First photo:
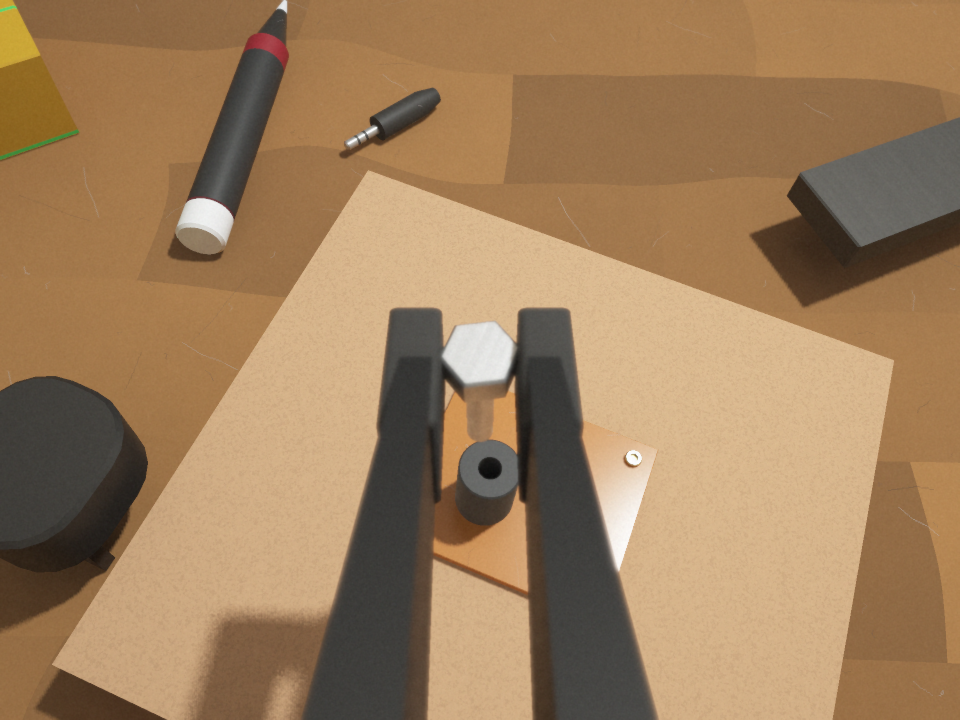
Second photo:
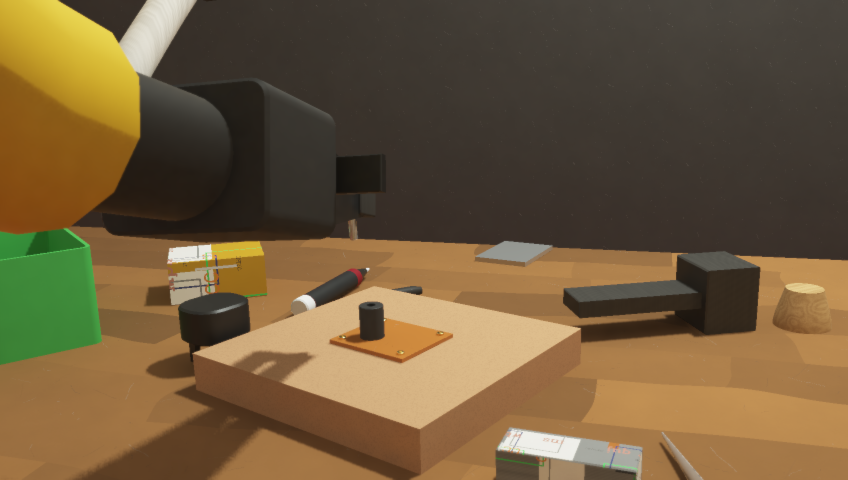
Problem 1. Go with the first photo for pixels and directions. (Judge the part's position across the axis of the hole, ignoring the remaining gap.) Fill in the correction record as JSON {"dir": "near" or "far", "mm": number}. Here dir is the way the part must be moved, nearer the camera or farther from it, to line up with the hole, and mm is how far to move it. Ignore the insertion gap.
{"dir": "far", "mm": 10.1}

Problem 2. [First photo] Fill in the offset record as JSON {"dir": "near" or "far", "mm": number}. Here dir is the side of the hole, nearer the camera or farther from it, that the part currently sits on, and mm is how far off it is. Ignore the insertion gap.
{"dir": "near", "mm": 10.1}

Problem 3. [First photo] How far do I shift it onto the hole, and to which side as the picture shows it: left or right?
3.4 mm to the right

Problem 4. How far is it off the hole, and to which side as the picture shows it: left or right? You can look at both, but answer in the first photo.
3.4 mm to the left

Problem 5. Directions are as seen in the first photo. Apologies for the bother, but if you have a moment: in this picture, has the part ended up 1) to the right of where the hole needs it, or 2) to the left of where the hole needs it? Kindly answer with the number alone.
2

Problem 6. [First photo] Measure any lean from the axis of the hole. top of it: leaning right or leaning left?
left
